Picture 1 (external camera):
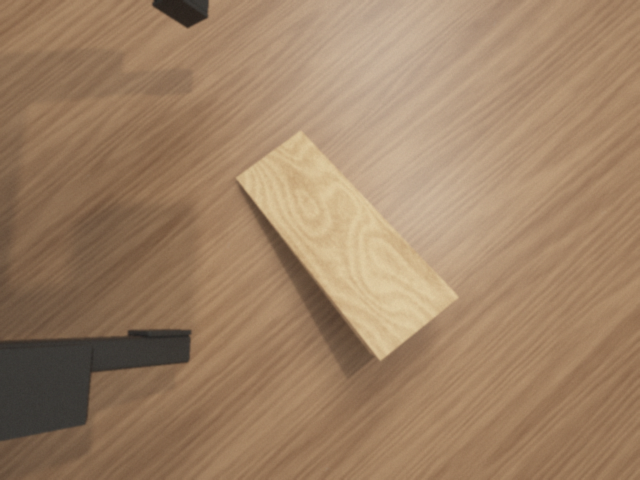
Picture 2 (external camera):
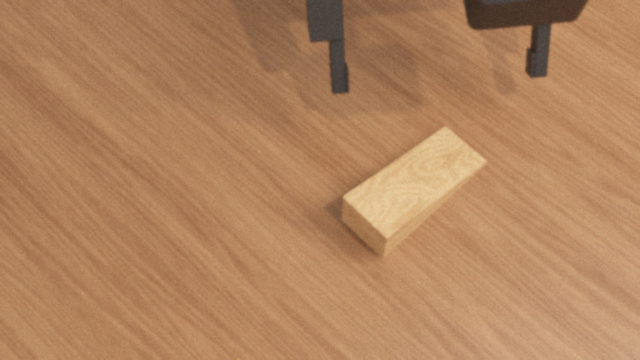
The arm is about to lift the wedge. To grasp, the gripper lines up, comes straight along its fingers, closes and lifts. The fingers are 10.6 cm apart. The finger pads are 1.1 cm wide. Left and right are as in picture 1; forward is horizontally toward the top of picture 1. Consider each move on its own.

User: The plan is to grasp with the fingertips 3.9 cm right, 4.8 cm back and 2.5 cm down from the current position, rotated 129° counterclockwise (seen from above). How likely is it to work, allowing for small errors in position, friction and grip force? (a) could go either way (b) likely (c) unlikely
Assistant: b

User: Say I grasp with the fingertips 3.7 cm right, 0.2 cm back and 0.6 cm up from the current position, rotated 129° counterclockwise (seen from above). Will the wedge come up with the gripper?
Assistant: No.

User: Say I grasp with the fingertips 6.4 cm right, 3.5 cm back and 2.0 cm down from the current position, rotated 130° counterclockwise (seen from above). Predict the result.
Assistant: It's held firmly, and lifts cleanly.

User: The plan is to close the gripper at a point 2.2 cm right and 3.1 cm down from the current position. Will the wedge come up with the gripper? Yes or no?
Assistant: No

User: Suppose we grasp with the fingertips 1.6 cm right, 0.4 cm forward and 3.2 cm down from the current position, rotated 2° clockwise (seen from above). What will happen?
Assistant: A finger catches its edge, and pushes it aside.

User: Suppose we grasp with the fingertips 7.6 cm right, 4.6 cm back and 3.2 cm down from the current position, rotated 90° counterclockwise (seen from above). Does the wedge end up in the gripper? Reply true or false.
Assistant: false
